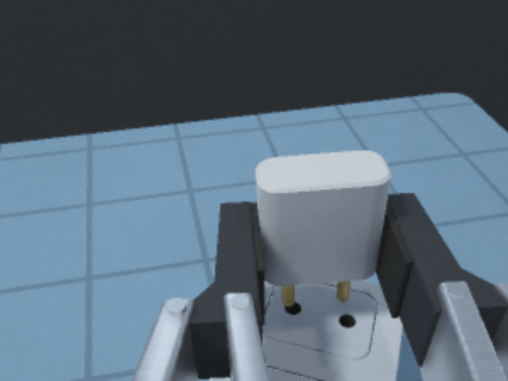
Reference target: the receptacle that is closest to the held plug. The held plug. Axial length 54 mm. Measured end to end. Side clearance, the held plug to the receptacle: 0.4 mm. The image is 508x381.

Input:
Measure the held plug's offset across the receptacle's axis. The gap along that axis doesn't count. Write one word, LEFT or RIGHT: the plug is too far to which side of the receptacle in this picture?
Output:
LEFT
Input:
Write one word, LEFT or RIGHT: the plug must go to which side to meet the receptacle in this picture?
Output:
RIGHT
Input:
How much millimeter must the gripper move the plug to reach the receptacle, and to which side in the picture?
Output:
2.3 mm to the right
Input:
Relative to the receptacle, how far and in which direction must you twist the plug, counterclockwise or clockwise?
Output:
Twist it 20° clockwise.
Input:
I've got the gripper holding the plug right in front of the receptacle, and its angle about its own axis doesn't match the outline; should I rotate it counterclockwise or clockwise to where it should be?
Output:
Rotate it 20° clockwise.
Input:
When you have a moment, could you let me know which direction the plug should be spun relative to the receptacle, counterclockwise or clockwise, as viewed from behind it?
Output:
Clockwise
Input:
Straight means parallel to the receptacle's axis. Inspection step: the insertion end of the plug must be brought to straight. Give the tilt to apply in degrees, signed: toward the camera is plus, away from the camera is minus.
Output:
-3°
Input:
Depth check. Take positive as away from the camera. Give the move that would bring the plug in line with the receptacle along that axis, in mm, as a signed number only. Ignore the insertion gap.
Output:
-4.4
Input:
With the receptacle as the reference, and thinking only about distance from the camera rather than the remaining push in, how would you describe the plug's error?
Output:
Further from the camera than the target
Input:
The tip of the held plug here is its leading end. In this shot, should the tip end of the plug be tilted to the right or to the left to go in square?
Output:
It should be tilted to the left.
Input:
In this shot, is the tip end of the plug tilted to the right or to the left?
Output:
It's tilted to the right.
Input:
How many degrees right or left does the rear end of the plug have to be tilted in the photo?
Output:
4° right.
